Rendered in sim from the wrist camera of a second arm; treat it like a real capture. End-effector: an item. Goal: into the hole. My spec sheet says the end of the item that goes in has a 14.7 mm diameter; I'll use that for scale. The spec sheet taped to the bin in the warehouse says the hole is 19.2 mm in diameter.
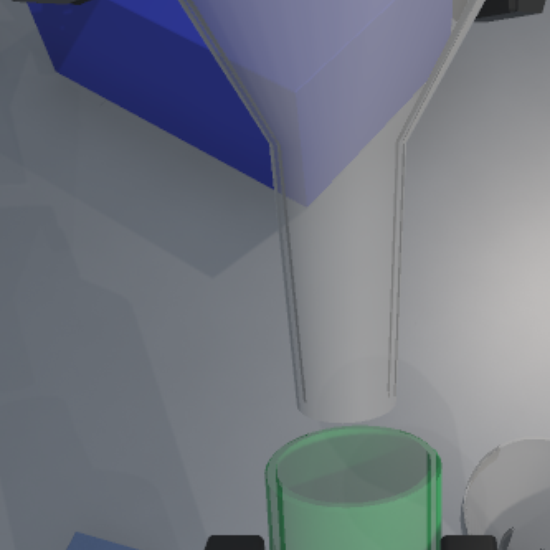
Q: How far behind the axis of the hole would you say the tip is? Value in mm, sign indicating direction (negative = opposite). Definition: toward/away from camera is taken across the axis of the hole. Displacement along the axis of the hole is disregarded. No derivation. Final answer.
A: -2
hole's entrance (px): (354, 462)
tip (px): (346, 401)
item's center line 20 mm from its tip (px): (341, 236)
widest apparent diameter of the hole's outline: 155 px
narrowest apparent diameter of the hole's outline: 74 px
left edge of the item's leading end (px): (296, 404)
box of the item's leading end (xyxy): [296, 383, 395, 423]
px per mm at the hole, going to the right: 8.1
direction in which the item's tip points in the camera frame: [0.00, 0.96, 0.29]
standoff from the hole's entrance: 9 mm
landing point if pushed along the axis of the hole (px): (348, 469)
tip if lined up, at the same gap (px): (352, 395)
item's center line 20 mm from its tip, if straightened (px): (341, 236)
